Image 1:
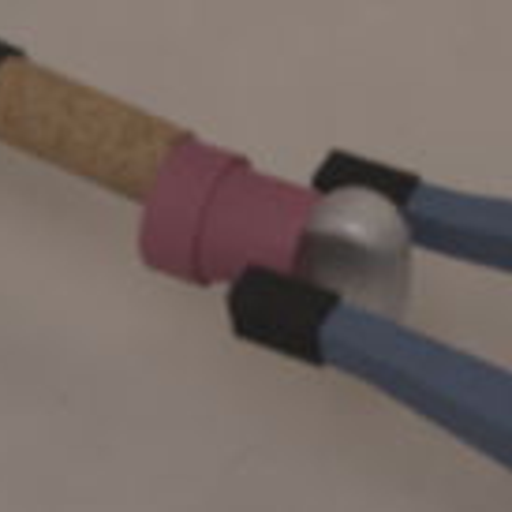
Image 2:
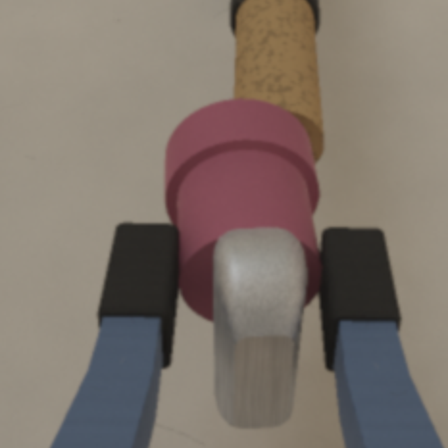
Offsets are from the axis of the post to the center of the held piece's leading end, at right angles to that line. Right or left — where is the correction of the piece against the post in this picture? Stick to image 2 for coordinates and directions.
Right
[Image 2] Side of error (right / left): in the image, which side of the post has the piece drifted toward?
Left
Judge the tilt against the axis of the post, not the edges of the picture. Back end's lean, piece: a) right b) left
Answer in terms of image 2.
a
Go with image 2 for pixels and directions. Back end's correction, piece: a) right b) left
b
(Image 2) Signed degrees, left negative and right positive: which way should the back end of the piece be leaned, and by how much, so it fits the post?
-5°
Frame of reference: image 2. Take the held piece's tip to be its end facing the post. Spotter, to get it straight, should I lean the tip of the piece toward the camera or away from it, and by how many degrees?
Toward the camera, 2°
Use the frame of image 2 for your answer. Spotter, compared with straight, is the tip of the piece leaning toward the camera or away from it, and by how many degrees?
Away from the camera, 2°
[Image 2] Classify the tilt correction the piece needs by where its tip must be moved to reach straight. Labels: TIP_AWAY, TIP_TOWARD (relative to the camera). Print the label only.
TIP_TOWARD
